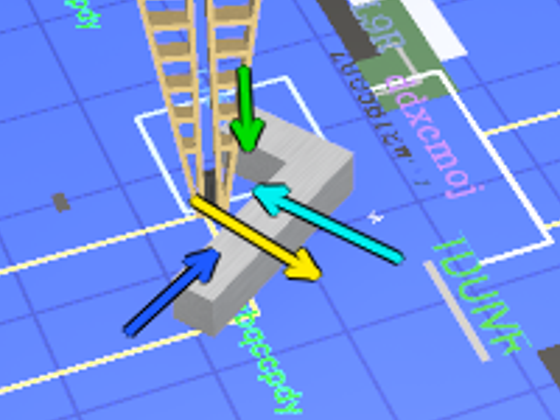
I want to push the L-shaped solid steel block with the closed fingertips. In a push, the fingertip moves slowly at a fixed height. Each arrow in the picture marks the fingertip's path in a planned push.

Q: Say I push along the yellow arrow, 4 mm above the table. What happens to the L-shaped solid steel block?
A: It slides, and turns counterclockwise by about 20° (seen from above).

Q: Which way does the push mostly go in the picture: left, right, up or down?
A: right

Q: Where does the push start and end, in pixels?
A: From (195, 201) to (314, 274)
